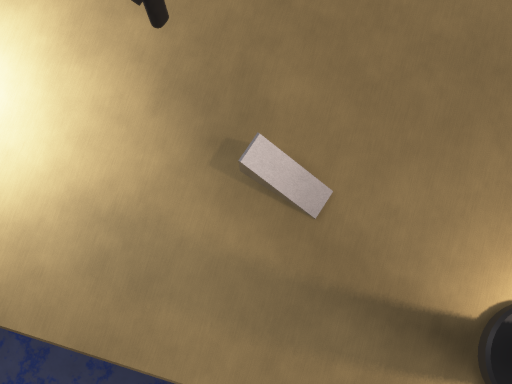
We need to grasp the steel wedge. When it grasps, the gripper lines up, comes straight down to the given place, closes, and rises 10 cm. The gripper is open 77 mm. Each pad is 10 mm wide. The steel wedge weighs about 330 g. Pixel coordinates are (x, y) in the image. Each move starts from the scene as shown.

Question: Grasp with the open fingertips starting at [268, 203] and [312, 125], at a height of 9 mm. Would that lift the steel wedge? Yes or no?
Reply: Yes

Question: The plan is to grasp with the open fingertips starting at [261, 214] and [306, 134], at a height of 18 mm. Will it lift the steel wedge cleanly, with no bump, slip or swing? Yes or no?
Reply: Yes

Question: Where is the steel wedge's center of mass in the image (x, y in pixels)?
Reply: [275, 171]
